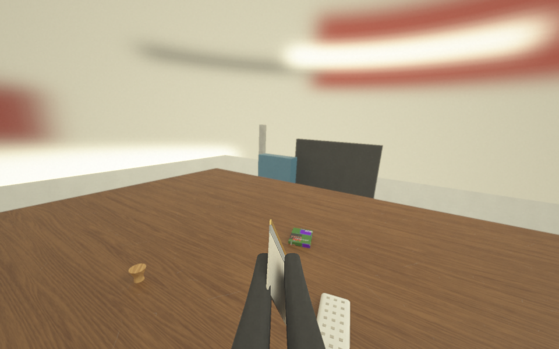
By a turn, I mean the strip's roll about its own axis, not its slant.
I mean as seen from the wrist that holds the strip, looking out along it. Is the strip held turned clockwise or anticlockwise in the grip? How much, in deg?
18.8 degrees anticlockwise
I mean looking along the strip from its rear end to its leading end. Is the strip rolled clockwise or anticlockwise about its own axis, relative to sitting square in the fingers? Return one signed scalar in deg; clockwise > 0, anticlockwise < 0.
-18.8
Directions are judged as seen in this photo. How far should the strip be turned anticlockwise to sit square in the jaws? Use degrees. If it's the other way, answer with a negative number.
-18.8
